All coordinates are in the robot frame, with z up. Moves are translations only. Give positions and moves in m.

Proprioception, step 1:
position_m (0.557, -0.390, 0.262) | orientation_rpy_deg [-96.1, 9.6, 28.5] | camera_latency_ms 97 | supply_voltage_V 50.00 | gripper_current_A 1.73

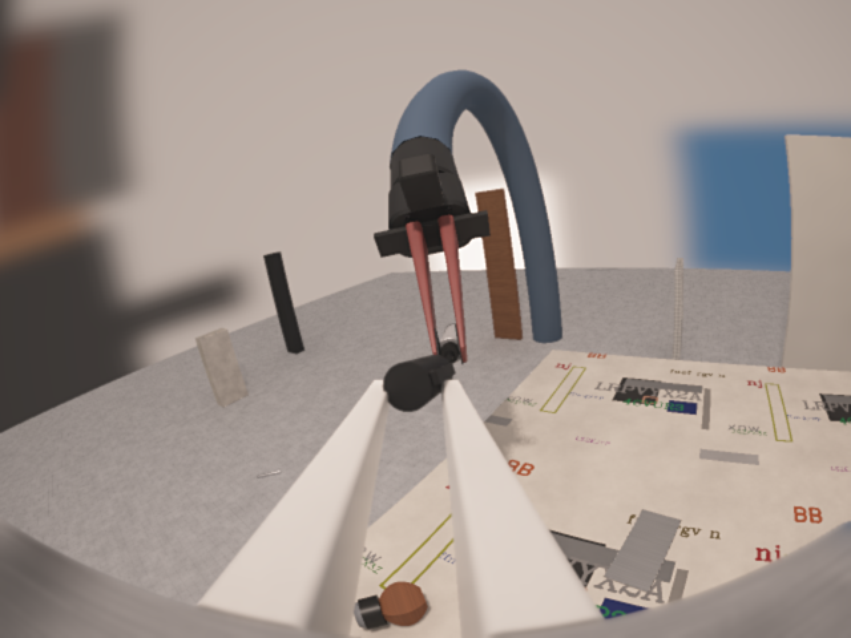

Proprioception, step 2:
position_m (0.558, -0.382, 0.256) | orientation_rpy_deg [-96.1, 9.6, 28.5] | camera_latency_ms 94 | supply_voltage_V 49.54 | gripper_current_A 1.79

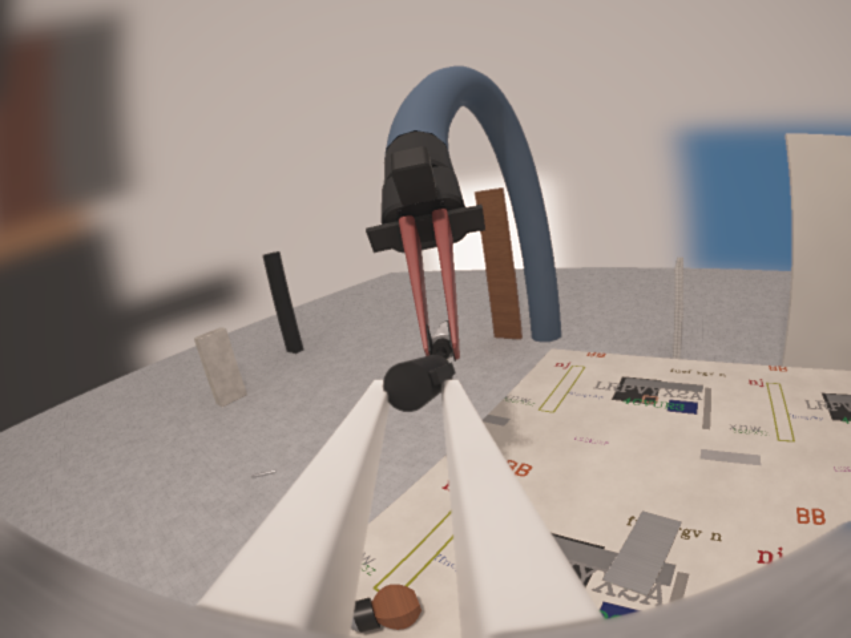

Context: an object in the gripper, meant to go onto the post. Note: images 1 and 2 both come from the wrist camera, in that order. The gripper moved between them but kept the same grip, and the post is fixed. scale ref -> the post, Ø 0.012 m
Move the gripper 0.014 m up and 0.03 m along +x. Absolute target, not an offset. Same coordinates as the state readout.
(0.588, -0.382, 0.270)

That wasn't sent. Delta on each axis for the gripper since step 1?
(0.001, 0.008, -0.006)

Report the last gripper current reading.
1.79 A
